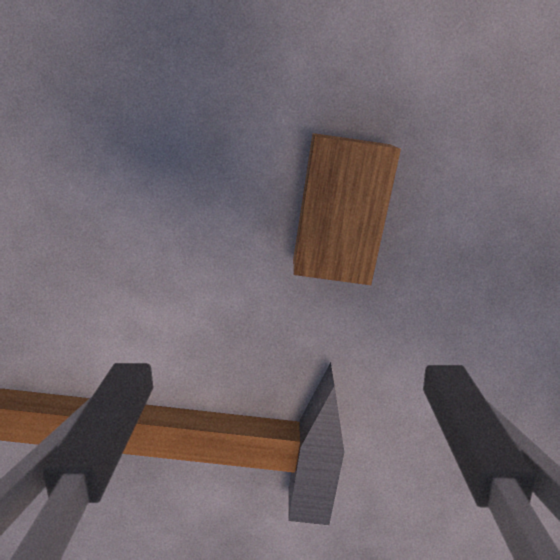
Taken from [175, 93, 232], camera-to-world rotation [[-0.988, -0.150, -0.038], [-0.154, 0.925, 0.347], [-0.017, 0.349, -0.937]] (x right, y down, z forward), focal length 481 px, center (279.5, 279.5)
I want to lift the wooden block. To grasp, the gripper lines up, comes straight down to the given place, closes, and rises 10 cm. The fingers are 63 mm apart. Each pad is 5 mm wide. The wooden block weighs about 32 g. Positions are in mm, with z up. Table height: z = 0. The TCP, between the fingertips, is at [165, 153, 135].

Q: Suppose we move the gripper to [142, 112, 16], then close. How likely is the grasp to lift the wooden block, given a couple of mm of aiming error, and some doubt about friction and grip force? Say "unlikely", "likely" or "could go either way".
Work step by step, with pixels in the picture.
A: Open fingertips: [283, 159] and [427, 159]
Their height above the table: 16 mm
Way in: clear.
The fingers overlap it by 7 mm from their tips.
Width at the pads: 37 mm
Once gripped, the pads press on it about 10° from head-on.
Weight: about 32 g
Center of mass: [341, 209], 23 mm horizontally from the middle of where it's gripped
The pads can hold that.
Answer: likely
